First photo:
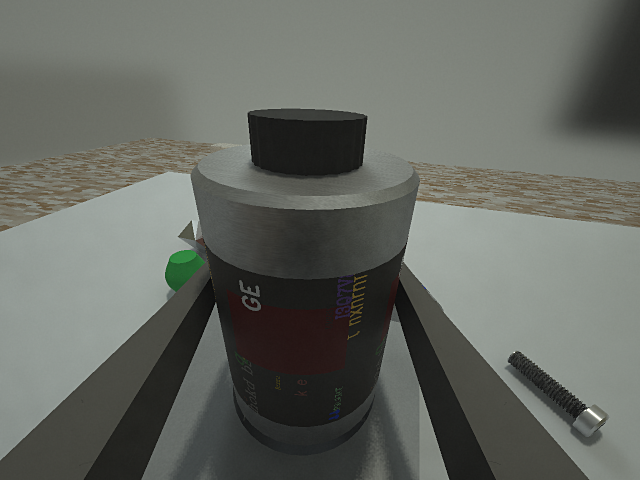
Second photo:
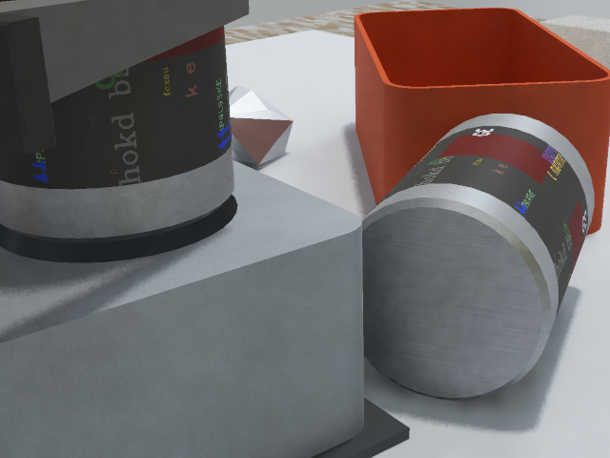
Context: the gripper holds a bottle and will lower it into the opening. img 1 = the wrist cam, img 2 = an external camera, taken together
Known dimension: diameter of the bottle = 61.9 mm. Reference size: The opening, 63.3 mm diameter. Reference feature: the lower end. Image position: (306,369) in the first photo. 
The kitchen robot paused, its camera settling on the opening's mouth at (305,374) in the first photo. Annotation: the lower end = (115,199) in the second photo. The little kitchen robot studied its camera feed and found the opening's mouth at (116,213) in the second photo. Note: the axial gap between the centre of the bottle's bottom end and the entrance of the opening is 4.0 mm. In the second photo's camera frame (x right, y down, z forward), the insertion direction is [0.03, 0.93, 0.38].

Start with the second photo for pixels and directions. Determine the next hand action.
It's lined up and straight, so push it straight in.
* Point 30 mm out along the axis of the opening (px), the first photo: (305,327)
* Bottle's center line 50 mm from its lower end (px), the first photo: (307,279)
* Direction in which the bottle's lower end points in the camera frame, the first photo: [-0.03, 0.87, 0.49]
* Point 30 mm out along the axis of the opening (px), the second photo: (103,100)
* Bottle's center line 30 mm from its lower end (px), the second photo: (101,85)
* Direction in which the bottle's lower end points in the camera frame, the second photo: [0.04, 0.93, 0.38]
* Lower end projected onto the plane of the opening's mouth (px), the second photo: (117,213)
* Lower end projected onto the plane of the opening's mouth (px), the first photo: (306,374)
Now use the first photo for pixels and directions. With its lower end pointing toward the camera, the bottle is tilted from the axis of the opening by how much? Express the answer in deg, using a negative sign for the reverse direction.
0.0
